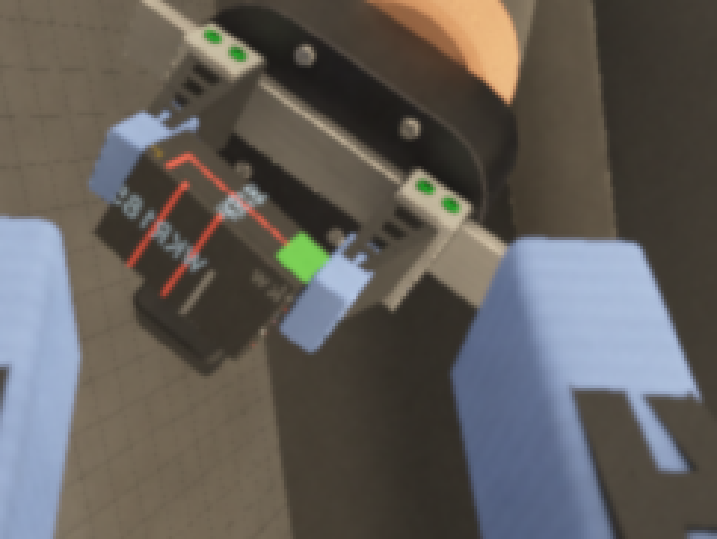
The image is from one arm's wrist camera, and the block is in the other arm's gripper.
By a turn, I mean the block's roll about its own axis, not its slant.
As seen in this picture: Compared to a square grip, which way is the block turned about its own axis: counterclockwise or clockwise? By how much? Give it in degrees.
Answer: 6 deg clockwise
